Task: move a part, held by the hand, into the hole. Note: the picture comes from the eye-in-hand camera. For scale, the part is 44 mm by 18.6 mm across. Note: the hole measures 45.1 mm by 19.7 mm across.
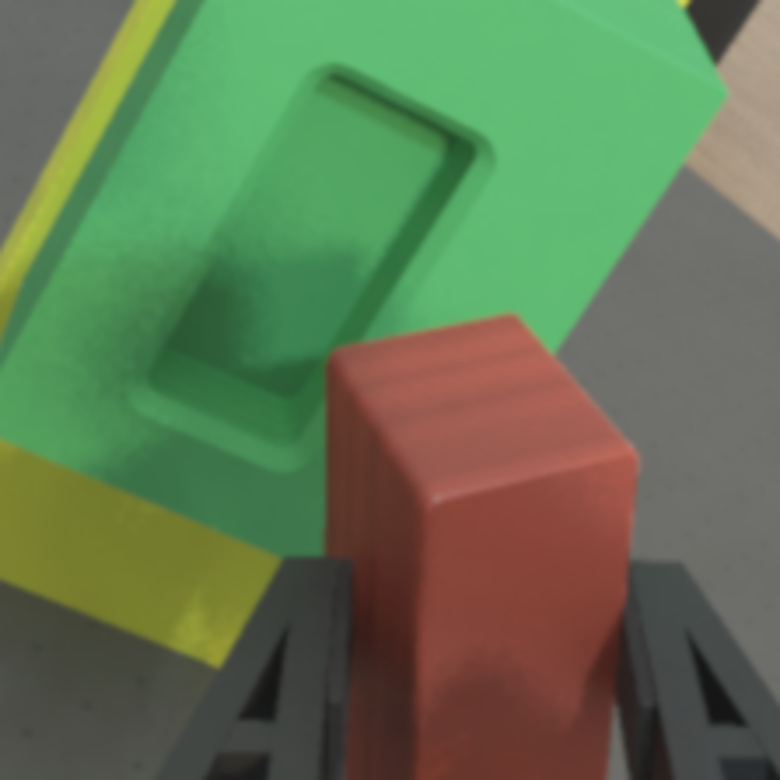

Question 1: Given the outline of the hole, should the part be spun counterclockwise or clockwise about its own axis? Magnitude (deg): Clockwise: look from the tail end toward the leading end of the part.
28° clockwise
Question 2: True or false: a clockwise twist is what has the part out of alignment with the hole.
False
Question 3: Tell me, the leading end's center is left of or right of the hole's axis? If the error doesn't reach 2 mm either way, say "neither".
right
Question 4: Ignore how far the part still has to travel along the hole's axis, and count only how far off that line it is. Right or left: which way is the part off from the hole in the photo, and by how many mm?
Right, 11 mm
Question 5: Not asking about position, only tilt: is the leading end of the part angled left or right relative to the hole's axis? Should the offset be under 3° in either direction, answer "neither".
left
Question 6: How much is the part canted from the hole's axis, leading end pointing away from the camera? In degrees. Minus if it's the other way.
-2
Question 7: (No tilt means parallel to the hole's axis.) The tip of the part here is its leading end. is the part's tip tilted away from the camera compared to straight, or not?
no
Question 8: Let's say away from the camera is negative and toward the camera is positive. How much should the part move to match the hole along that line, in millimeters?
+5 mm
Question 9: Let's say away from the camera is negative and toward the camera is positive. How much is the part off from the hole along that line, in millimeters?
-5 mm
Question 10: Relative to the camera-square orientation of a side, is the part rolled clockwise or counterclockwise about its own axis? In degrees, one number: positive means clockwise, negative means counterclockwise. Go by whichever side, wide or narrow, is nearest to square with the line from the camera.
27
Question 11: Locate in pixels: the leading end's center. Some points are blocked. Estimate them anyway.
(417, 531)
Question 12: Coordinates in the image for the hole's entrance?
(307, 277)
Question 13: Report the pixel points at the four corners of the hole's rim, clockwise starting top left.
(326, 74), (485, 154), (290, 462), (137, 395)
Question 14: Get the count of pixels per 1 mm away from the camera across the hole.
7.9
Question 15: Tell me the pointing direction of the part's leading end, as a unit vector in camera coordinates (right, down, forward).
[-0.41, -0.38, 0.83]
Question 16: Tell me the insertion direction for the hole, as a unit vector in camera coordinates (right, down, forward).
[-0.07, -0.38, 0.92]
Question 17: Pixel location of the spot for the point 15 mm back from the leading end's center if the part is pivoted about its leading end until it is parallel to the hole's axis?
(424, 641)
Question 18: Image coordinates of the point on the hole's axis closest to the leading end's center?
(299, 486)
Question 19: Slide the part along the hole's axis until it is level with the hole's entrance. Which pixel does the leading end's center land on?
(404, 317)
